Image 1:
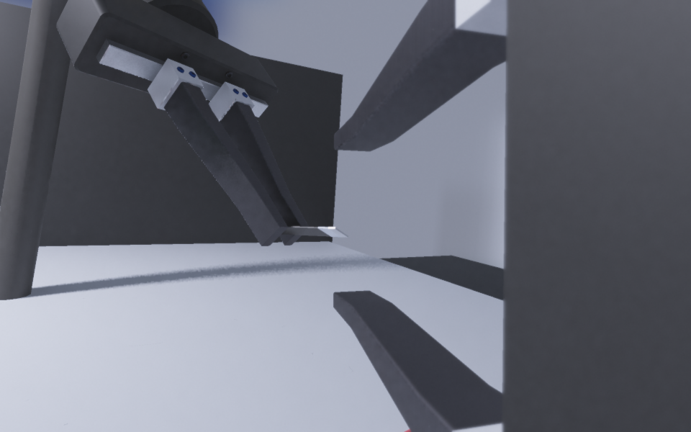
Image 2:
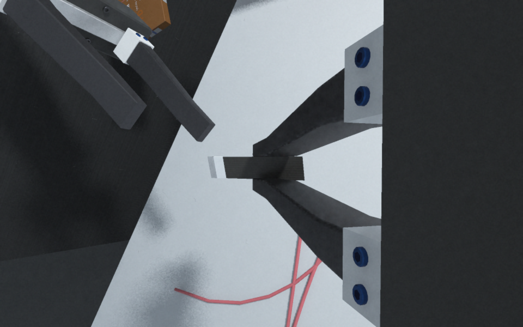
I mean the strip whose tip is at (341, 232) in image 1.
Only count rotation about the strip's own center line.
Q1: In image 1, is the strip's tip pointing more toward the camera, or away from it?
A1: Toward
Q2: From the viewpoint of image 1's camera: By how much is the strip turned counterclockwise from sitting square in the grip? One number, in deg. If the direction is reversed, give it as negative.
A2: -19
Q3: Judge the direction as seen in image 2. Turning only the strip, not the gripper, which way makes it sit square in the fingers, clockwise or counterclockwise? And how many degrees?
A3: Clockwise, 19 degrees
